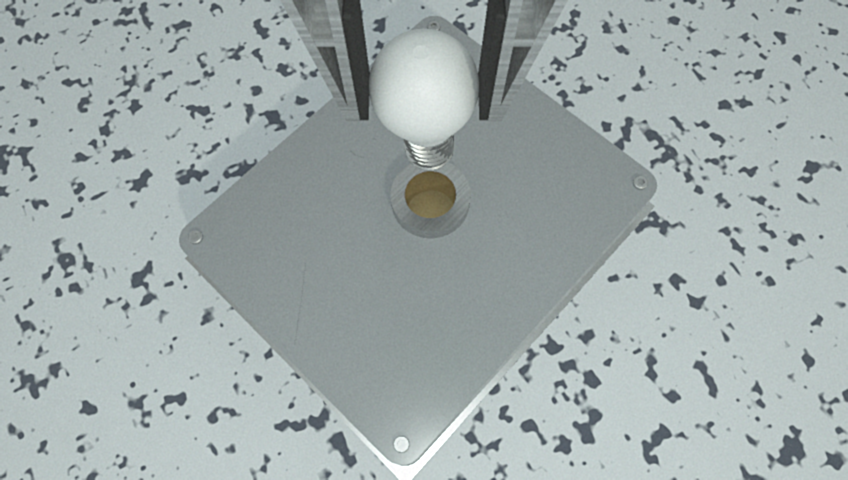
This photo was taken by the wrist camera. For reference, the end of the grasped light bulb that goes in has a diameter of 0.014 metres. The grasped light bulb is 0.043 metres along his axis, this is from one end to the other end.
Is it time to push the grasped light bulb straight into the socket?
No. Move the grasped light bulb 5.7 mm to the near side. Then guide it straight in.
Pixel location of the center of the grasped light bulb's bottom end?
(429, 149)
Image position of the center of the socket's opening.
(430, 194)
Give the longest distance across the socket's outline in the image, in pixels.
52 px
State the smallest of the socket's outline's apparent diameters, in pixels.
47 px
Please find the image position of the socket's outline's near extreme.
(431, 218)
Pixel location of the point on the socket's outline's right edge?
(456, 193)
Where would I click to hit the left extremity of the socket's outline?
(404, 195)
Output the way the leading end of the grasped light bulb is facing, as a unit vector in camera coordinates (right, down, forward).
[0.05, 0.35, 0.93]
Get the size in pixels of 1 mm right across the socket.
3.3
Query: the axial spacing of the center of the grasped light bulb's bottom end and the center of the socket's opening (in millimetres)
17.3 mm
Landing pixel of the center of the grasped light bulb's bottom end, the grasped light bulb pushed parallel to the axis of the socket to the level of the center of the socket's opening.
(430, 177)
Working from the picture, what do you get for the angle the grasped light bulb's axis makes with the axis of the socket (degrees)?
1.7°
